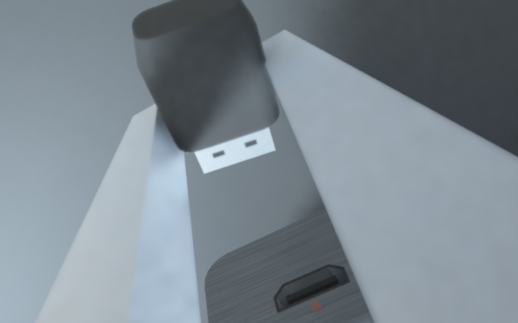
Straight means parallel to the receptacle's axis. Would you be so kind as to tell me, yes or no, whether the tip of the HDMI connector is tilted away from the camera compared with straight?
Yes
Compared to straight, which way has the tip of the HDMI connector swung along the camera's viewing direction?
Away from the camera
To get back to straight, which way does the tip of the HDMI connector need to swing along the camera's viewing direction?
Toward the camera
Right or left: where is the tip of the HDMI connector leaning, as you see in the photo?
left
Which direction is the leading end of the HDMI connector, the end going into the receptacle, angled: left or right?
left
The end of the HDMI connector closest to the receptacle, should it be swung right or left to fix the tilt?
It should be swung right.
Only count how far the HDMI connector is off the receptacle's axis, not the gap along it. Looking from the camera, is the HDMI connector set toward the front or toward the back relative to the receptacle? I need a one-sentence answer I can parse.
It is set toward the back.
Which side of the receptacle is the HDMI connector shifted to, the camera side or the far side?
The far side, 6 mm.
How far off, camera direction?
6 mm too far from the camera.
